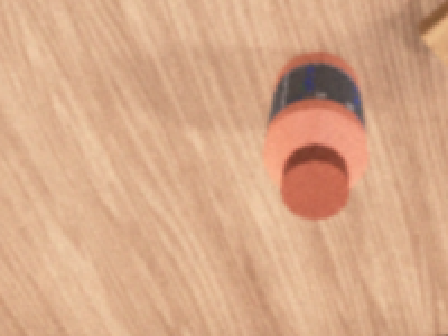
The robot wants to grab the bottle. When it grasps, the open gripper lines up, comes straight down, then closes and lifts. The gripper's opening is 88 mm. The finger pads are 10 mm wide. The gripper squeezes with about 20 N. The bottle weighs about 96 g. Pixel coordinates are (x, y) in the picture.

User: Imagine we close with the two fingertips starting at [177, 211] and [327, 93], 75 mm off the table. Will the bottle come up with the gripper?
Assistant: No
